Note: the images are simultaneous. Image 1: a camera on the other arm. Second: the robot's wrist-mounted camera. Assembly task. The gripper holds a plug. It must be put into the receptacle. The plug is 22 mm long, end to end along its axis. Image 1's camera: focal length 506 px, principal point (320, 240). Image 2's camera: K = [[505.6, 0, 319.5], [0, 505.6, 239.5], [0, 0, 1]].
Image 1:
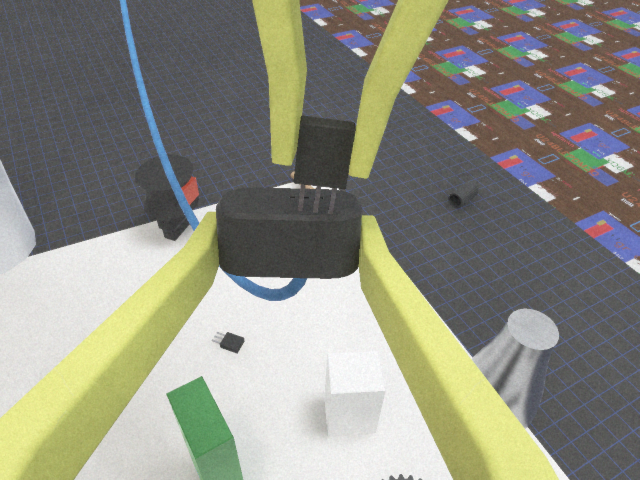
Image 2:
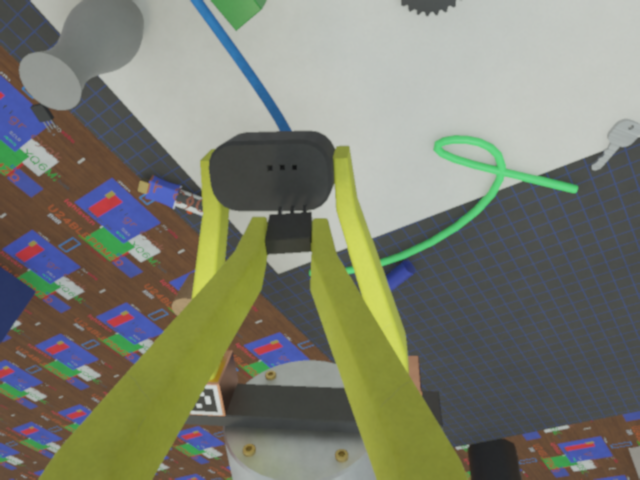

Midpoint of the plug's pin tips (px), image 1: (315, 211)
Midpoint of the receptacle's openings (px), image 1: (306, 197)
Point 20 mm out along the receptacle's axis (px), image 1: (307, 116)
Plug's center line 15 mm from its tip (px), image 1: (323, 151)
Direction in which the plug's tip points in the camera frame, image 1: [-0.13, 0.82, 0.55]
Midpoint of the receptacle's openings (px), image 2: (282, 167)
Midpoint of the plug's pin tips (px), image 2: (292, 207)
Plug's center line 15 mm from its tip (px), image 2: (289, 233)
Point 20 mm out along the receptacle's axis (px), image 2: (266, 187)
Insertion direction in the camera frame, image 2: [0.12, -0.37, 0.92]
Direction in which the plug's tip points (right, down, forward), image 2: [0.01, -0.51, 0.86]
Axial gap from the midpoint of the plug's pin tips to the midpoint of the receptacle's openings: 0.6 mm
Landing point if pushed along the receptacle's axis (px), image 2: (293, 206)
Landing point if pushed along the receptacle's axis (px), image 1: (315, 214)
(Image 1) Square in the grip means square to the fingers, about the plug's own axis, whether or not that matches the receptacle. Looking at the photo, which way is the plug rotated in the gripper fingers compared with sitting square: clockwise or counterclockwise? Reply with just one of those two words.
counterclockwise
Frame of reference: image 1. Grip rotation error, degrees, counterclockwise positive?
+6°
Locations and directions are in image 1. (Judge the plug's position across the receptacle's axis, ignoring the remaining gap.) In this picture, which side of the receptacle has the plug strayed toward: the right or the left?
It has strayed toward the right.
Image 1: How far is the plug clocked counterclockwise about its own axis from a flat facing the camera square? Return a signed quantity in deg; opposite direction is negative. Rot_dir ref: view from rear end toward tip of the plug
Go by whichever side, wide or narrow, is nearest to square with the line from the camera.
4
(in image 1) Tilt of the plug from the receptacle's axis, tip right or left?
Left
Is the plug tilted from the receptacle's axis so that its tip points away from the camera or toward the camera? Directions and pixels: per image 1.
Away
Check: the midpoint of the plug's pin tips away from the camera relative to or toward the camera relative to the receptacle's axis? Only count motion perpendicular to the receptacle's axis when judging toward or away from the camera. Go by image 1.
Toward
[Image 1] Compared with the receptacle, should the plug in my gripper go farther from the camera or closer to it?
It should go farther from the camera.
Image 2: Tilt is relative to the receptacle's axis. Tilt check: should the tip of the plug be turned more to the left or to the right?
right
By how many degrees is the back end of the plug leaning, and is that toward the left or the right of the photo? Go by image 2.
7°, toward the right.
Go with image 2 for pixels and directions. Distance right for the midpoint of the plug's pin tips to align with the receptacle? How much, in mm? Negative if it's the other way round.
-2.9
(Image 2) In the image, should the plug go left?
Yes
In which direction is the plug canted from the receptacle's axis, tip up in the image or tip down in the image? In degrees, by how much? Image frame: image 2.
9° up
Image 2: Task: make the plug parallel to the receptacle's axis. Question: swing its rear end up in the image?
Yes
